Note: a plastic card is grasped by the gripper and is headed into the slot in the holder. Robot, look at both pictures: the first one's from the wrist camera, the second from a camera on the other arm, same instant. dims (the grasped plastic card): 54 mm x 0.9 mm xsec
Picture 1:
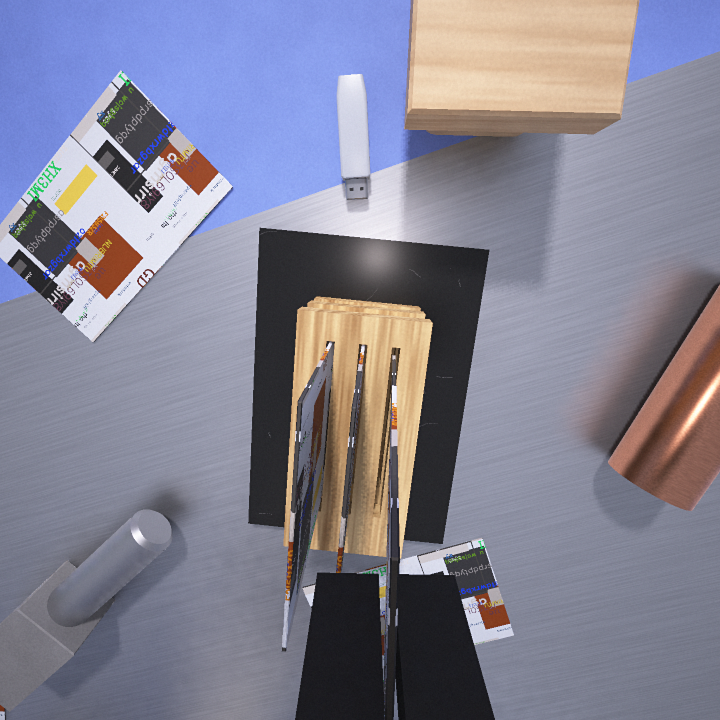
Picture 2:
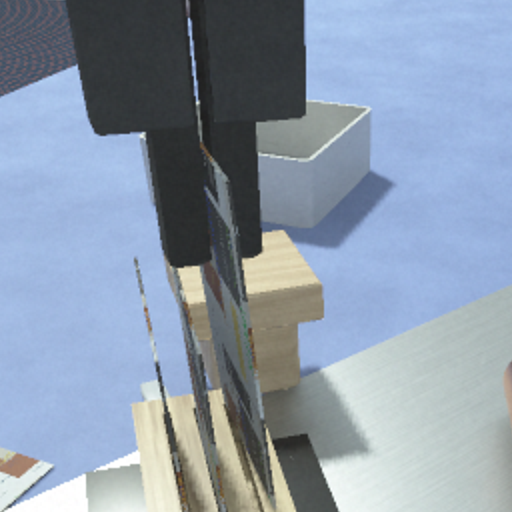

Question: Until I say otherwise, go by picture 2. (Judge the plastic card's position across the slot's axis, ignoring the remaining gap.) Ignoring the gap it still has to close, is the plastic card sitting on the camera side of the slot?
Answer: Yes

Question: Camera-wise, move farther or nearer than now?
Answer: Farther

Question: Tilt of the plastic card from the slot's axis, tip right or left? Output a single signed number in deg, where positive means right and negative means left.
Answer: 2

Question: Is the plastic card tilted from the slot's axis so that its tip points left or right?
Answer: Right

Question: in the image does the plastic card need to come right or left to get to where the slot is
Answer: left

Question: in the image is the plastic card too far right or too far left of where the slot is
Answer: too far right

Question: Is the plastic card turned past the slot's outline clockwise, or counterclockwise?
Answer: counterclockwise
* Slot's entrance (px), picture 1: [385, 436]
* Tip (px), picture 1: [391, 443]
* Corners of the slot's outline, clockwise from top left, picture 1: [391, 347], [400, 348], [380, 517], [372, 517]
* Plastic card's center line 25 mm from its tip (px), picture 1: [390, 486]
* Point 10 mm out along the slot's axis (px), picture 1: [386, 451]
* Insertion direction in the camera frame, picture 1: [0.04, -0.23, 0.97]
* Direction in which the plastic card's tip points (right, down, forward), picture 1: [0.07, -0.23, 0.97]
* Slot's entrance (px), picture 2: [242, 456]
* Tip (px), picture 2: [248, 450]
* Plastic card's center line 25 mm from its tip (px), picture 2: [236, 378]
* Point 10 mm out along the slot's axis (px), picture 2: [239, 428]
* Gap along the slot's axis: 2.5 mm
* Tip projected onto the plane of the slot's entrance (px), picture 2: [248, 456]
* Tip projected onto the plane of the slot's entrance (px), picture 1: [390, 439]

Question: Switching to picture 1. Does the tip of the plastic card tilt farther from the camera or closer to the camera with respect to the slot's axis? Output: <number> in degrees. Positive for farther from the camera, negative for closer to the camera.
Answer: 0

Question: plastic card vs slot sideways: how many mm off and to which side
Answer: 1.5 mm, right

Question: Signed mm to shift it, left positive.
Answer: 1.5 mm

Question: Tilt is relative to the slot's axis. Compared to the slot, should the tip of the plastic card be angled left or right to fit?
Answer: Left.

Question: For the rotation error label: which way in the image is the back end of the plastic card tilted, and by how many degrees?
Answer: Left, 2°
